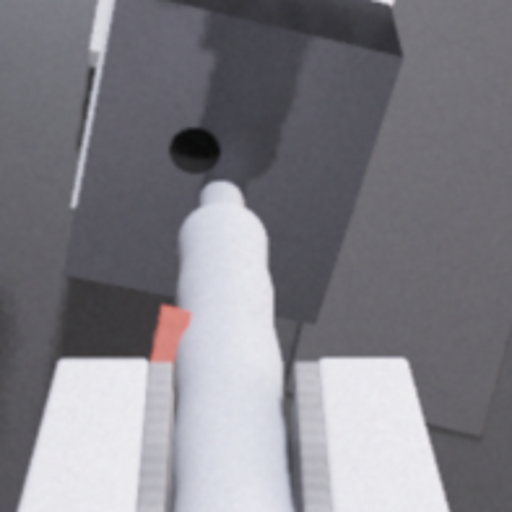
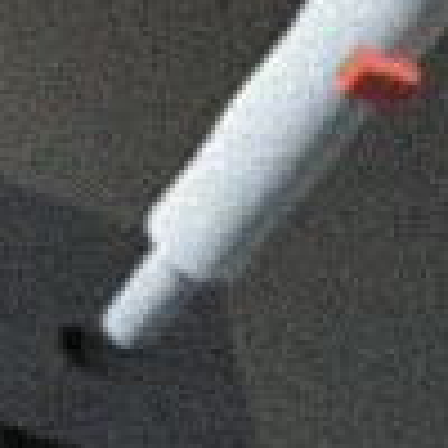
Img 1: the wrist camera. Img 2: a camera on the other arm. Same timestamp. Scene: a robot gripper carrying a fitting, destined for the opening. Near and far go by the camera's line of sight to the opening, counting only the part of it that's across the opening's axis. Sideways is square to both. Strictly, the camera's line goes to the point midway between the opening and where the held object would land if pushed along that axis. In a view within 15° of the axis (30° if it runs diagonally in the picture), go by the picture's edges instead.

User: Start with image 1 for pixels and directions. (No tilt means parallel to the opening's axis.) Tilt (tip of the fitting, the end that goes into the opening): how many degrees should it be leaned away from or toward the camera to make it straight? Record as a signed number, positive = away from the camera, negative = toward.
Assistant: -9°
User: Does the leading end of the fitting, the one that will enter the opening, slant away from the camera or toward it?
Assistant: away
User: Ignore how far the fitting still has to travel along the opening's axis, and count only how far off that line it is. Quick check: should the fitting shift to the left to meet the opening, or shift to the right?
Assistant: It should shift to the left.
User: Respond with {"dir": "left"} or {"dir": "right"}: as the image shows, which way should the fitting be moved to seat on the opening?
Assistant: {"dir": "left"}
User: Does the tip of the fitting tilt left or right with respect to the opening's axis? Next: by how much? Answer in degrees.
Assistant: 1° left
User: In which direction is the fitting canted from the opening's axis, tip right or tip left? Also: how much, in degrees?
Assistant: 1° left
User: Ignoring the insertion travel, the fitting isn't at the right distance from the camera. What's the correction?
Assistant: Bring it closer to the camera.
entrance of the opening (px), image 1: (194, 150)
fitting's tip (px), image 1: (220, 202)
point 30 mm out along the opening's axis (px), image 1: (188, 300)
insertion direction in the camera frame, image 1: [-0.04, -0.61, 0.79]
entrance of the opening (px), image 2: (83, 349)
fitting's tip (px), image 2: (128, 329)
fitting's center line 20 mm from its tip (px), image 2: (238, 188)
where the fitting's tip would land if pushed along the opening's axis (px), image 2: (125, 333)
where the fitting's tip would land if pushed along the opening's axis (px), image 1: (220, 199)
